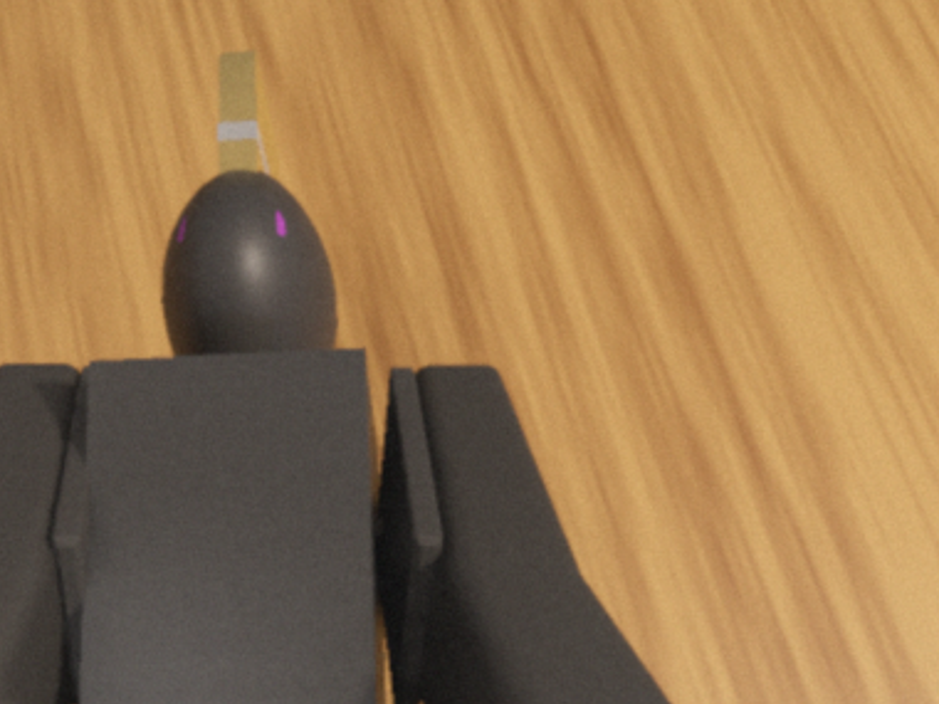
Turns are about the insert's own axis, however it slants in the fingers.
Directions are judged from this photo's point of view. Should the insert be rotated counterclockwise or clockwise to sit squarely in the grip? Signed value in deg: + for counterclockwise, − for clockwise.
-8
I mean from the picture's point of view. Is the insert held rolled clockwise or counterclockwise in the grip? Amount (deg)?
counterclockwise, 8 degrees
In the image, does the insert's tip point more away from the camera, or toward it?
away
